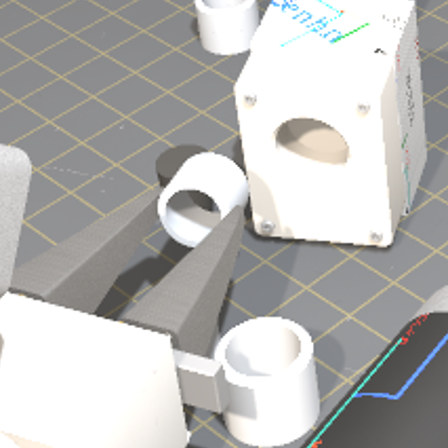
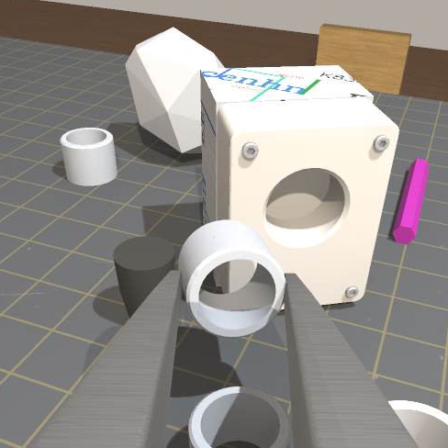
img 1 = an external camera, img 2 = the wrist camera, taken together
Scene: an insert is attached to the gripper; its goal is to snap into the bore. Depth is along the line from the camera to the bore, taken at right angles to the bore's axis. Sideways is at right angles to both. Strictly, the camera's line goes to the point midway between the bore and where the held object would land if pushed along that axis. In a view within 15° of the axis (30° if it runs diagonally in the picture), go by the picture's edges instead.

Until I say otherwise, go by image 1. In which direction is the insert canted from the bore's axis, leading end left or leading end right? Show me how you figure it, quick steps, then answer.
Leading end at [213, 187]
10 mm back along its center line: [203, 200]
If it were straight, that would be at [204, 206]
The difference has a component of 2.6 px left
At about 3.04 px/mm, that's 2.6 / 3.04 = 0.9 mm
Its back end leans asin(0.9 / 10) = 5° that way, so its leading end points right
Answer: Right
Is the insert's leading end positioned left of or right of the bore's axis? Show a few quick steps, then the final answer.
Leading end at [213, 187], bore at [310, 150]
Gap along the axis ≈ 18.3 mm
Pushed straight in, it lands at [229, 153]
Its miss has a component of 73.2 px left
Scale that way ≈ 2.94 px/mm
Offset = 73.2 / 2.94 = 24.9 mm
Answer: Left
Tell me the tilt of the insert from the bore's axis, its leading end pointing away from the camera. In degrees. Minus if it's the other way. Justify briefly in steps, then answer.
Leading end at [213, 187]
10 mm back along its center line: [203, 200]
If it were straight, that would be at [204, 206]
The difference has a component of 4.1 px toward the camera
At about 2.22 px/mm, that's 4.1 / 2.22 = 1.8 mm
Its back end leans asin(1.8 / 10) = 10° that way, so its leading end points away from the camera
Answer: 10
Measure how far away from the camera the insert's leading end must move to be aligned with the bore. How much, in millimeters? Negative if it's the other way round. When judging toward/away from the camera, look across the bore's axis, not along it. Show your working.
Image 1: leading end at [213, 187], bore at [310, 150]
Image 2: leading end at [223, 263], bore at [306, 210]
Let g be the gap along the axis, d the offset away from image 1's camera, and s the offset to the right in image 1
s ≈ -24.9 mm
In image 1 it looks 23.5 mm out along the axis: 0.66 g + 0.75 d + 0.02 s = 23.5
In image 2 it looks -27.0 mm across the axis (right is positive): -0.84 d + 0.55 s = -27.0
Solving: g = 18.4 mm, d = 15.8 mm
Answer: -15.8
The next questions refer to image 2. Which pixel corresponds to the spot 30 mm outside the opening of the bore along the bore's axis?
[339, 266]
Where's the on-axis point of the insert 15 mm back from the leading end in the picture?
[233, 286]
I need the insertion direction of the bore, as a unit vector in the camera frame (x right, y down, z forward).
[-0.21, -0.61, 0.76]
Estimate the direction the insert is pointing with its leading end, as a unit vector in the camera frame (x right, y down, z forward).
[-0.21, -0.44, 0.87]
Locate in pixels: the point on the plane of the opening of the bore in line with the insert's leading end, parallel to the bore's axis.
[213, 228]
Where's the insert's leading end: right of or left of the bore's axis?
Left
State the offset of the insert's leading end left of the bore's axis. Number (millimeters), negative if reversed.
28.5
